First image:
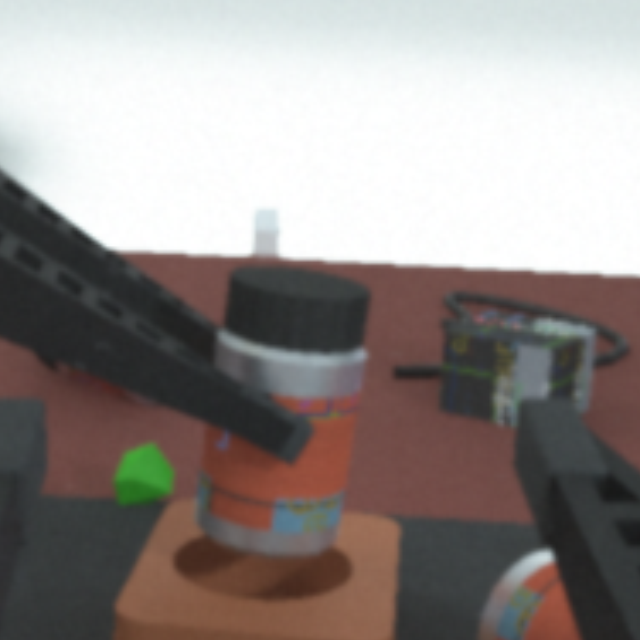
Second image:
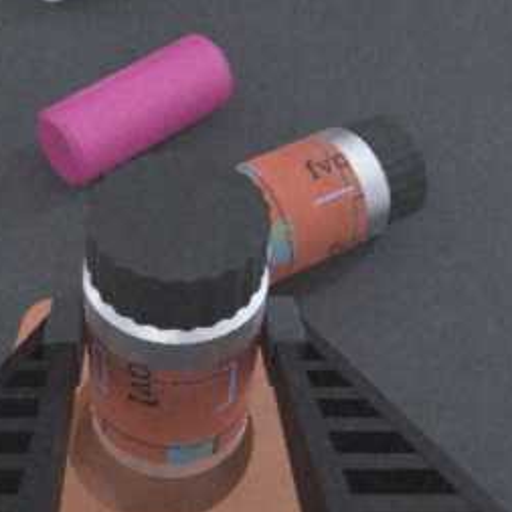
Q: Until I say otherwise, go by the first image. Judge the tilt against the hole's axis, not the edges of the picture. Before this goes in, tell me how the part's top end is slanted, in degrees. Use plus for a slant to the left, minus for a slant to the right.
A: -5°
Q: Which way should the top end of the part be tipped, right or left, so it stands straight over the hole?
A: It should be tipped left.
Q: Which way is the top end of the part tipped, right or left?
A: It's tipped right.
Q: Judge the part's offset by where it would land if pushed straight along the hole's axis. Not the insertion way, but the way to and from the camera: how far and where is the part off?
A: 2.0 mm too close to the camera
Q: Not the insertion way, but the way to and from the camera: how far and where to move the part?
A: 2.0 mm farther from the camera
